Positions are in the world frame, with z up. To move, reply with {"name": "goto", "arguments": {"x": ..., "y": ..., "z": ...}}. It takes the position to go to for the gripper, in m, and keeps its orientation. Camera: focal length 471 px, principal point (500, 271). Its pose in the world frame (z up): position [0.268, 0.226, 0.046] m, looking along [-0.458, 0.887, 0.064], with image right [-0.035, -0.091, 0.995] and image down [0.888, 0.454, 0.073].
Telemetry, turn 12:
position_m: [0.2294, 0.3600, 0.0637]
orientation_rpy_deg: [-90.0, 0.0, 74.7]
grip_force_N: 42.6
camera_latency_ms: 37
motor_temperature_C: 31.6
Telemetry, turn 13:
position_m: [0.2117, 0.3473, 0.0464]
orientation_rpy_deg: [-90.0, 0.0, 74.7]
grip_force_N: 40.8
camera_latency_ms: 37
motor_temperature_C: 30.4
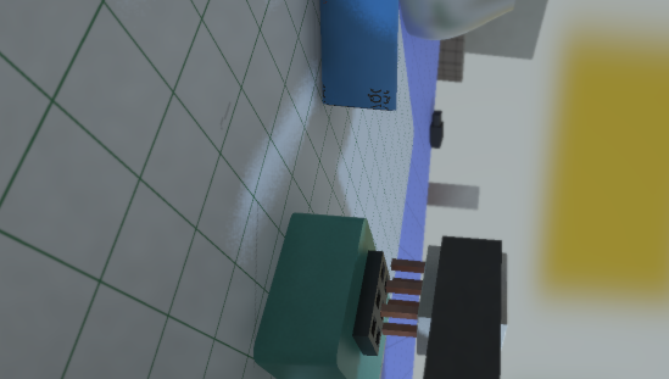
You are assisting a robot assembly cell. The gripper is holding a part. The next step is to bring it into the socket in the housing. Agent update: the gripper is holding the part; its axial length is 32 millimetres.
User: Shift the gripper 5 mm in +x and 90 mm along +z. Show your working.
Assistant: Now at [0.2117, 0.3473, 0.0464]
Move by [0.0050, 0.0000, 0.0900]
x: 0.2117 + 0.0050 = 0.2167
y: 0.3473 + 0.0000 = 0.3473
z: 0.0464 + 0.0900 = 0.1364
=> {"name": "goto", "arguments": {"x": 0.2167, "y": 0.3473, "z": 0.1364}}

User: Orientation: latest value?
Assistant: [-90.0, 0.0, 74.7]

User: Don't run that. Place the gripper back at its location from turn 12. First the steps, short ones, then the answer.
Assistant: Now at [0.2117, 0.3473, 0.0464]
Move by [0.0177, 0.0127, 0.0173]
x: 0.2117 + 0.0177 = 0.2294
y: 0.3473 + 0.0127 = 0.3600
z: 0.0464 + 0.0173 = 0.0637
=> {"name": "goto", "arguments": {"x": 0.2294, "y": 0.3600, "z": 0.0637}}
